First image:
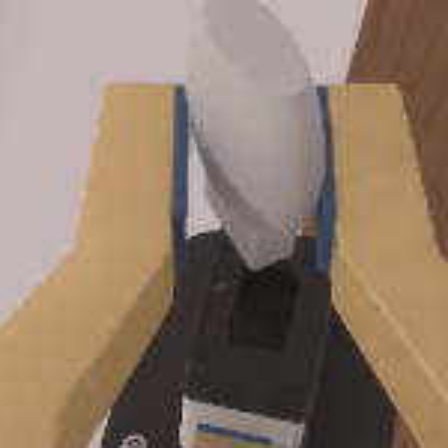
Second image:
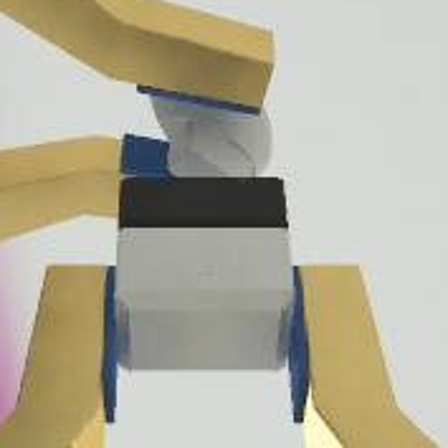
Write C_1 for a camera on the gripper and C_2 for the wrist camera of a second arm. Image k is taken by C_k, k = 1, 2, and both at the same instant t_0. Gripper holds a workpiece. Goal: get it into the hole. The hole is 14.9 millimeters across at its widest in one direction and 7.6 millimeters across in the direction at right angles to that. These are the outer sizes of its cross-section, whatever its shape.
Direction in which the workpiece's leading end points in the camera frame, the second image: [-0.03, 0.71, -0.70]
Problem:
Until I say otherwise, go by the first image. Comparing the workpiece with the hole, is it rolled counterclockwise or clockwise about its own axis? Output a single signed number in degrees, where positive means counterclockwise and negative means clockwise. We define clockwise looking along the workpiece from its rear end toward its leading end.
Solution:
39
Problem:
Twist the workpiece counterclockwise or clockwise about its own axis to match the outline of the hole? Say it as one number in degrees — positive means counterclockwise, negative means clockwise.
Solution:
-39
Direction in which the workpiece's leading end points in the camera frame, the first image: [0.02, 0.66, 0.75]
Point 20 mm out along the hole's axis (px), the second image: (199, 131)
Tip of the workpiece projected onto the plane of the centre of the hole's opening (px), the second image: (212, 235)
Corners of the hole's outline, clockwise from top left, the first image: (247, 247), (304, 259), (284, 354), (224, 341)
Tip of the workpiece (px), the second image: (210, 181)
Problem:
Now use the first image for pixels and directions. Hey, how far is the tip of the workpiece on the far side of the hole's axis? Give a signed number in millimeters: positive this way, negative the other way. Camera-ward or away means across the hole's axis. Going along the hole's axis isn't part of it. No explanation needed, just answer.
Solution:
2
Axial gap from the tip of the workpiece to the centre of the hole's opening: 12 mm
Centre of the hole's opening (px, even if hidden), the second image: (201, 217)
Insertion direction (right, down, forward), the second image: [0.00, 0.75, -0.66]
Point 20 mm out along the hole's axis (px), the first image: (280, 204)
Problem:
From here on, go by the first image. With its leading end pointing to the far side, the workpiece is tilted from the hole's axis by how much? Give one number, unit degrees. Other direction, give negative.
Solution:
-2
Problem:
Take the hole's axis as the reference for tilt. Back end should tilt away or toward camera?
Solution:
toward
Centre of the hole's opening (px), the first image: (265, 299)
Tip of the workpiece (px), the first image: (247, 226)
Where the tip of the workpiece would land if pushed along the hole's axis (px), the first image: (240, 282)
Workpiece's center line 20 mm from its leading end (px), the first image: (251, 113)
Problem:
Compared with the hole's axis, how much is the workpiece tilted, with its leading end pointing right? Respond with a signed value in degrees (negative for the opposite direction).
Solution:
3
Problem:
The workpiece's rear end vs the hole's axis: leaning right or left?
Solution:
Left
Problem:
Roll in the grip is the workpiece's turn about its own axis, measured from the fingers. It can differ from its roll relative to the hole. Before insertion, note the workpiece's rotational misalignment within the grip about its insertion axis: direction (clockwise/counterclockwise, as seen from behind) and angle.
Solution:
Counterclockwise, 27°
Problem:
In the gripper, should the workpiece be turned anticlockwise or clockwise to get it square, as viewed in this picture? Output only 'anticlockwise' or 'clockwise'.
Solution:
clockwise
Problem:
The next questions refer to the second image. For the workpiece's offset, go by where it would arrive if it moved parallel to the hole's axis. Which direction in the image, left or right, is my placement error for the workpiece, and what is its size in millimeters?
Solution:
Right, 2 mm
